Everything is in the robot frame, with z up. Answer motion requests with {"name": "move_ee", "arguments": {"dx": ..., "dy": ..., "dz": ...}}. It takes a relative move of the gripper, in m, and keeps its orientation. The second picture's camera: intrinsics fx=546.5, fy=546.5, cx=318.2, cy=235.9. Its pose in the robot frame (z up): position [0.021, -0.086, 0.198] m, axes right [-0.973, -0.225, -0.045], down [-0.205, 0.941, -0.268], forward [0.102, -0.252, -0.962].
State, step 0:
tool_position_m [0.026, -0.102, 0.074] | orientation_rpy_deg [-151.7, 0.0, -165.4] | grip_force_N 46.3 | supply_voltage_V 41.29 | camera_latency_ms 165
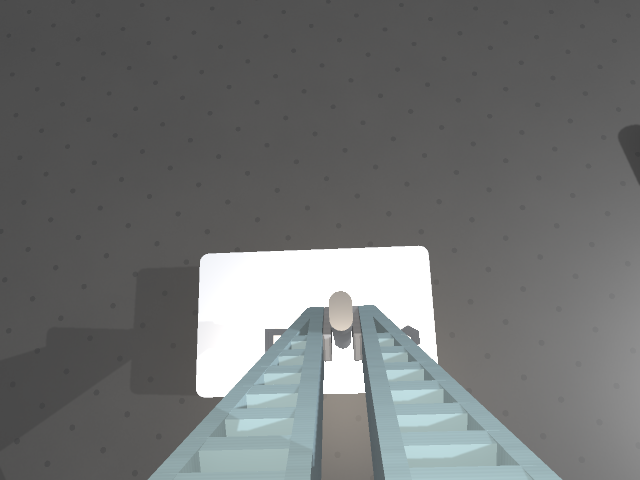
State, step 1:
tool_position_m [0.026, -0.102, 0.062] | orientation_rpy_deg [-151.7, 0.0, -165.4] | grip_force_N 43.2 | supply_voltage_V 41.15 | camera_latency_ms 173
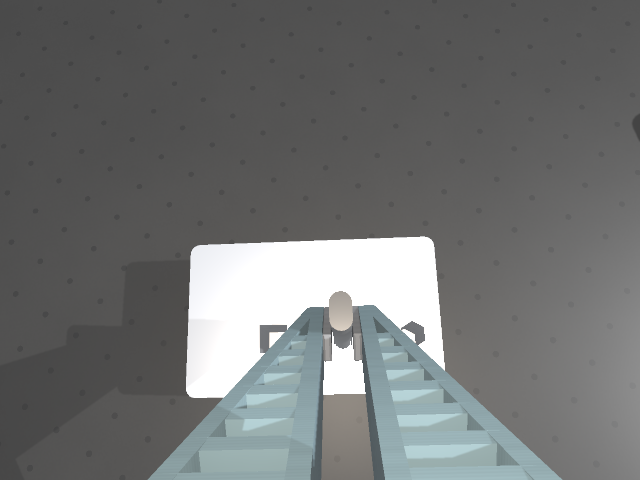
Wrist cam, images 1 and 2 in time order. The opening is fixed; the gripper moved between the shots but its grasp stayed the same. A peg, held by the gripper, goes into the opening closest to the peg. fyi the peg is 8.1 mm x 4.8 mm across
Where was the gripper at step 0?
[0.026, -0.102, 0.074]
